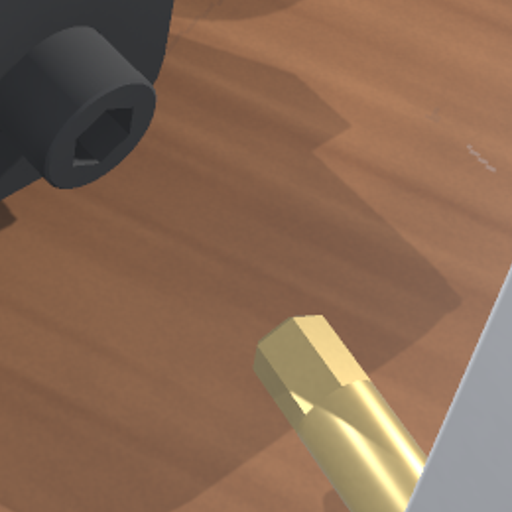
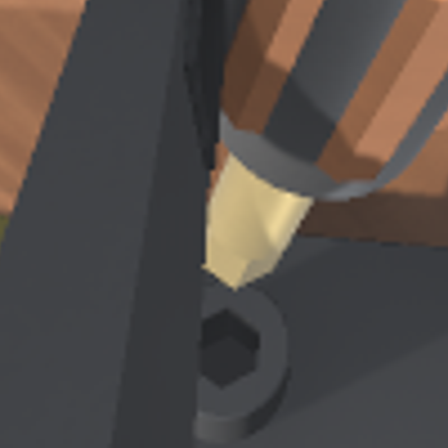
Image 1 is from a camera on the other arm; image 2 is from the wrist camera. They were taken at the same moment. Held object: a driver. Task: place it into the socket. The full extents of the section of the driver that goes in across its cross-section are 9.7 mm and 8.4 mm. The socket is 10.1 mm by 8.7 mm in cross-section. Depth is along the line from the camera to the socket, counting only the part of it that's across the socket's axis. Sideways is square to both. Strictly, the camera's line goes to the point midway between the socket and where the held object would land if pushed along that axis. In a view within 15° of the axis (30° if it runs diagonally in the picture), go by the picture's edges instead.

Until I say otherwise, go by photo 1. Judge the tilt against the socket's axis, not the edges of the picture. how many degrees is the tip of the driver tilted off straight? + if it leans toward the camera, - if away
-5°
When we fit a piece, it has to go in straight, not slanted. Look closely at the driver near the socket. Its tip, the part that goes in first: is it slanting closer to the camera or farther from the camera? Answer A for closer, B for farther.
B
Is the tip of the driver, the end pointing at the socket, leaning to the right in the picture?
Yes
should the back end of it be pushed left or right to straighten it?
right
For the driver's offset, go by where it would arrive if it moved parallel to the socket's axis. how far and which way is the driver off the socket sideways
1 mm left
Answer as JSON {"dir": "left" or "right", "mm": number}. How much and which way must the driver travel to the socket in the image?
{"dir": "right", "mm": 1}
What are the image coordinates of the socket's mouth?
(103, 136)
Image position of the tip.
(284, 338)
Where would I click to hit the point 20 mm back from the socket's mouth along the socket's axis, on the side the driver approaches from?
(212, 248)
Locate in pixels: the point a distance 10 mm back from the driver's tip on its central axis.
(335, 410)
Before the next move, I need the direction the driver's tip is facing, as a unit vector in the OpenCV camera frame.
[-0.47, -0.66, 0.58]
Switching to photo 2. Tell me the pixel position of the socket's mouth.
(225, 346)
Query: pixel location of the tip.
(236, 245)
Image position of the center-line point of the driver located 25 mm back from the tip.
(280, 158)
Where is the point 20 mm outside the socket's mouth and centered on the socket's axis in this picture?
(225, 292)
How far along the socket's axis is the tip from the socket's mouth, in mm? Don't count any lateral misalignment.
33 mm
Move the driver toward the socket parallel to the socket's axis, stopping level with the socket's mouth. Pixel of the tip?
(234, 342)
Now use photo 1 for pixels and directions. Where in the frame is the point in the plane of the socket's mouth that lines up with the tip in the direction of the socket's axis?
(95, 143)
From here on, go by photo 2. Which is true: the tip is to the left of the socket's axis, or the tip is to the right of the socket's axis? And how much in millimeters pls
right, 1 mm
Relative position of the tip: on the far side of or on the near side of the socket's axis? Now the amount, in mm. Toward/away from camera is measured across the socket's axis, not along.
0 mm
